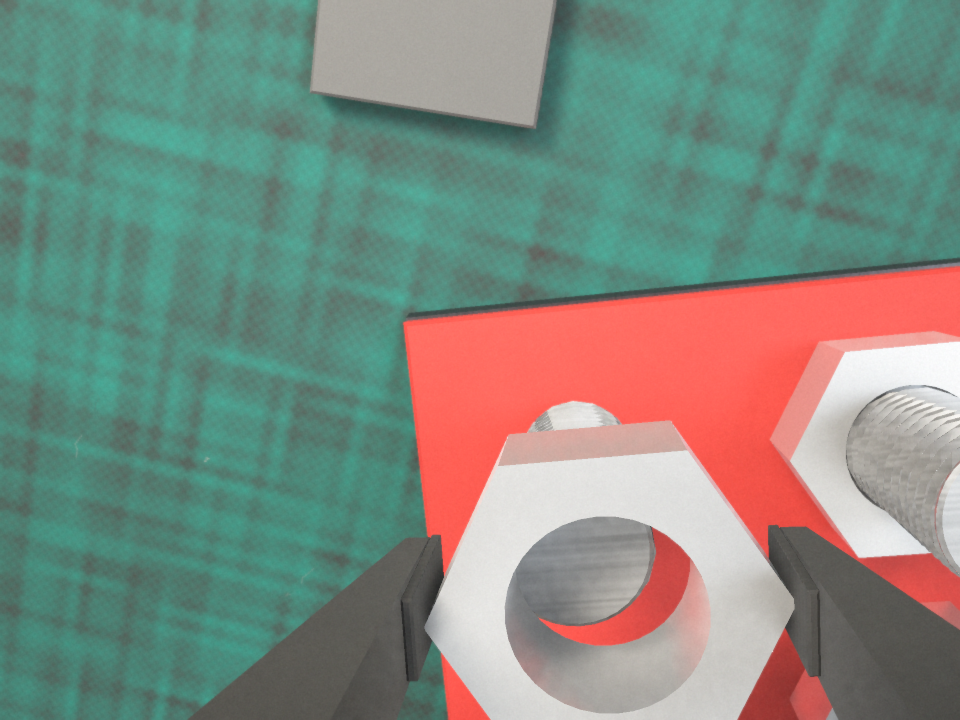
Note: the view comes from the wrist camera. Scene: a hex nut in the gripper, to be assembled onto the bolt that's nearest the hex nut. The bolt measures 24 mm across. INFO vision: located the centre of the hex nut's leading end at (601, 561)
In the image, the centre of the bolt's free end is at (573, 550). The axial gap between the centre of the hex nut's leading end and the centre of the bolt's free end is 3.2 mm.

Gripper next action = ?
Shift the hex nut 4.0 mm left and 0.5 mm to the near side. Then push it straight on.
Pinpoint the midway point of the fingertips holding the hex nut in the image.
(603, 564)
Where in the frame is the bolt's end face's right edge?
(649, 552)
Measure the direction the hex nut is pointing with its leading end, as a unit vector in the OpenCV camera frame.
[0.09, -0.11, 0.99]
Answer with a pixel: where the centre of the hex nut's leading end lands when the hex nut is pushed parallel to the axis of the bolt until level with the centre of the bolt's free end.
(601, 554)
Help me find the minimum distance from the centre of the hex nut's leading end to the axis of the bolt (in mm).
4.0 mm
